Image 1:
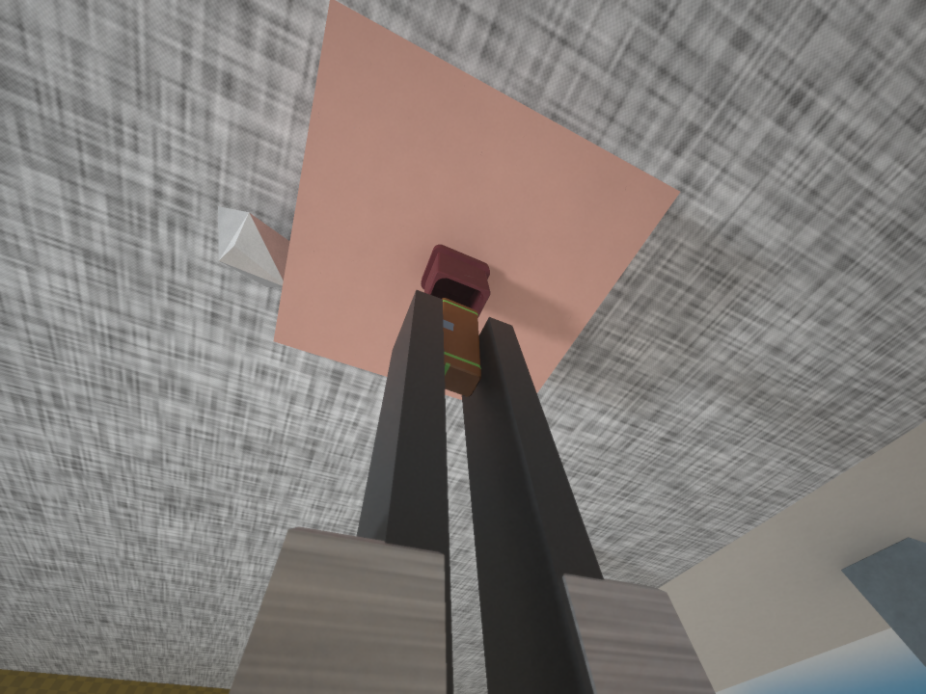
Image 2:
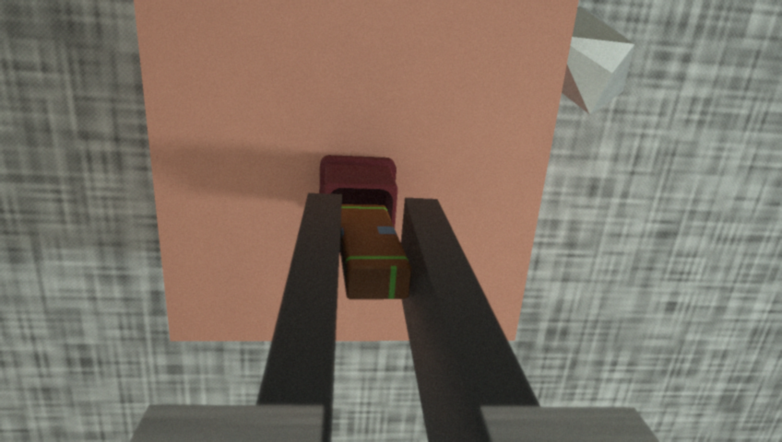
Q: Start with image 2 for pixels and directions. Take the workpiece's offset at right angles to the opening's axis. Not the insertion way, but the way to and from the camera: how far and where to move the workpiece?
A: 1.0 mm farther from the camera

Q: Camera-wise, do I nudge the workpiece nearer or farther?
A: farther

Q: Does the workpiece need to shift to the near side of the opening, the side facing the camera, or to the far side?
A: far

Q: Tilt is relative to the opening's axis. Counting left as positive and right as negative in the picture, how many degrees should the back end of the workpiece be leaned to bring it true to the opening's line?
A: 3°
